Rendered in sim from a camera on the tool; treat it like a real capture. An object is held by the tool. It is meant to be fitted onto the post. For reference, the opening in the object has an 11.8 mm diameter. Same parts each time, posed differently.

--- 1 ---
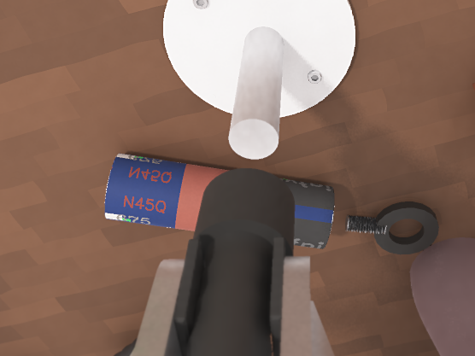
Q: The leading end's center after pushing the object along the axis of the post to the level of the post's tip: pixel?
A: [254, 152]
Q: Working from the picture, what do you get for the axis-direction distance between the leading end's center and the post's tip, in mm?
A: 17.8 mm

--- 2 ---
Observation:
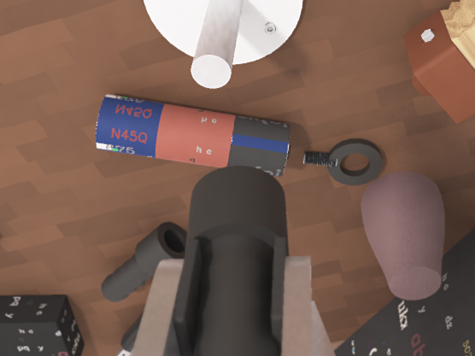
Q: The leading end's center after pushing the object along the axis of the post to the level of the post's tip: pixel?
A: [255, 53]
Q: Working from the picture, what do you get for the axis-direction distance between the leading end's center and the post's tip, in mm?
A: 59.8 mm

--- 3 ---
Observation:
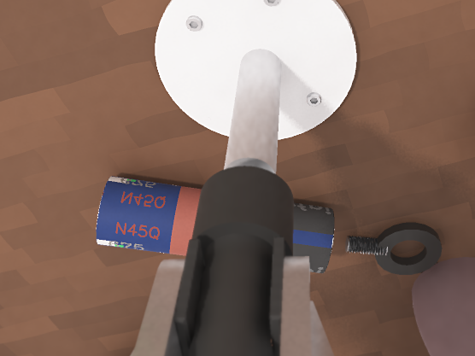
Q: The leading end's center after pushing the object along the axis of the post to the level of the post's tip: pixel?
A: [249, 177]
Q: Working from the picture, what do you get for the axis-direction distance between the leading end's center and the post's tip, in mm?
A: 7.1 mm

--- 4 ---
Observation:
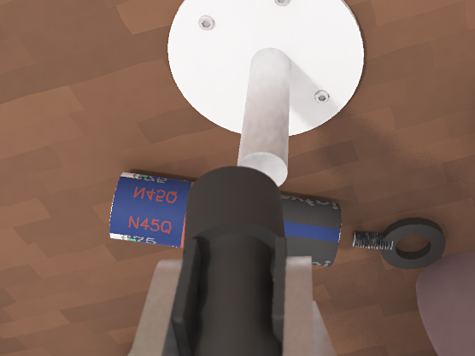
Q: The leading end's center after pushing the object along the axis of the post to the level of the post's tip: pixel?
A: [239, 164]
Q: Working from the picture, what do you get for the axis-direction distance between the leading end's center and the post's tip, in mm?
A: 11.7 mm
